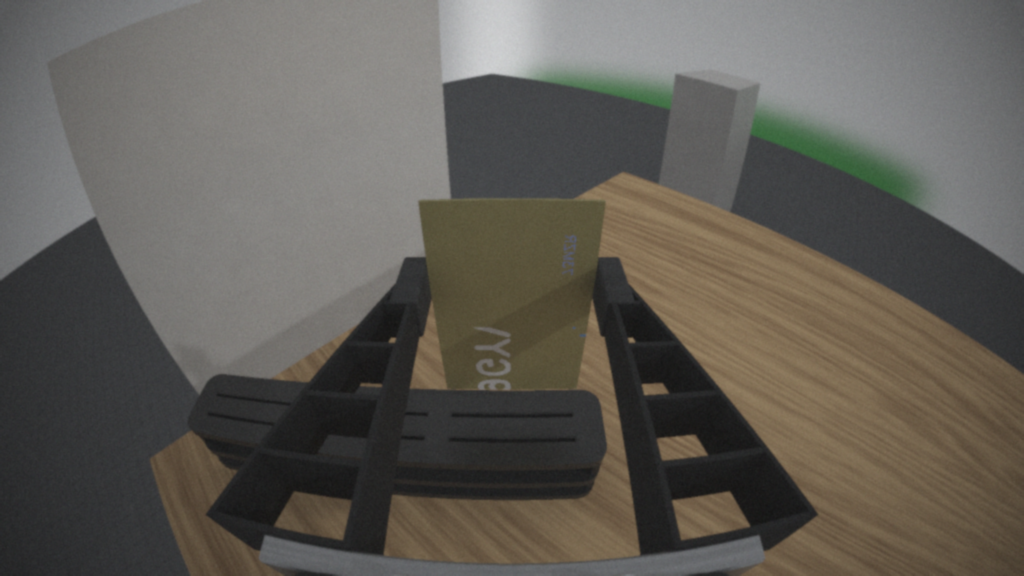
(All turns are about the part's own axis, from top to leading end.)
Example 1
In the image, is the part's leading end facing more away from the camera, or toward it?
Away

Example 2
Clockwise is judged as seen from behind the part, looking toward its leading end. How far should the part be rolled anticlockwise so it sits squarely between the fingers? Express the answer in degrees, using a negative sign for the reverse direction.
0
